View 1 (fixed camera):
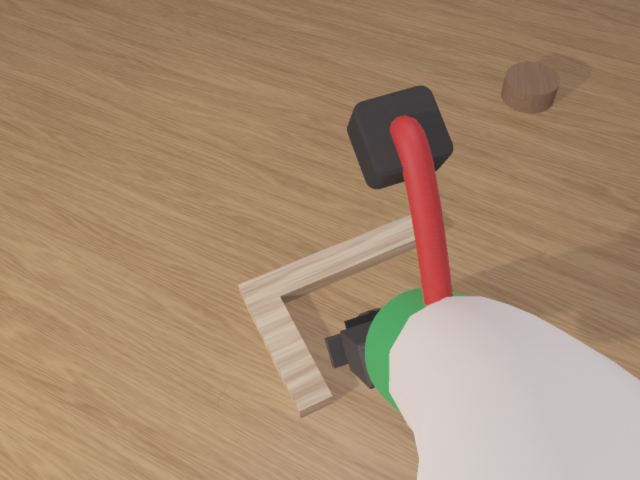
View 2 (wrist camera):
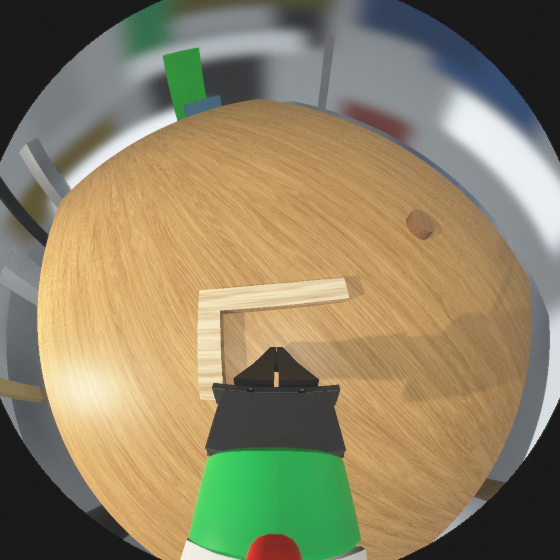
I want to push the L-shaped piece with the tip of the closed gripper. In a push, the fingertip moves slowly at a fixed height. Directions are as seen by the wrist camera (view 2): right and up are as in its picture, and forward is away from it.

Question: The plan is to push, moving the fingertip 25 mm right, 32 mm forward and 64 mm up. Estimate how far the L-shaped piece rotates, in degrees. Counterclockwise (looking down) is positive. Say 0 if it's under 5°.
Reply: 16

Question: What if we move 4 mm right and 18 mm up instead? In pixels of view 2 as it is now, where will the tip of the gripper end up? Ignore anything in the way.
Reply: [281, 333]

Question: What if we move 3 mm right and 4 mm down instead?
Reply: [280, 355]

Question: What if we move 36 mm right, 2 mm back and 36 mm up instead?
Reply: [316, 315]
